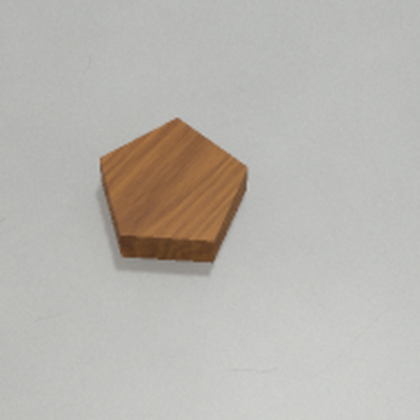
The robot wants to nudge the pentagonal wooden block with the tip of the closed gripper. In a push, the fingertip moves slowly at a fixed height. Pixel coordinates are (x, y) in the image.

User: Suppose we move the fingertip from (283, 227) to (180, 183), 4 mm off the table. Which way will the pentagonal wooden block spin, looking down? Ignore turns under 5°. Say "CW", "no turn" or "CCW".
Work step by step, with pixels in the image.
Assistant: In the image, it goes mostly left.
The center of mass is at (172, 194). Projected to the push's height, it's at (172, 200).
The push's line passes above the center of mass.
Pushing left, above the center of mass, turns it counterclockwise.
Answer: CCW
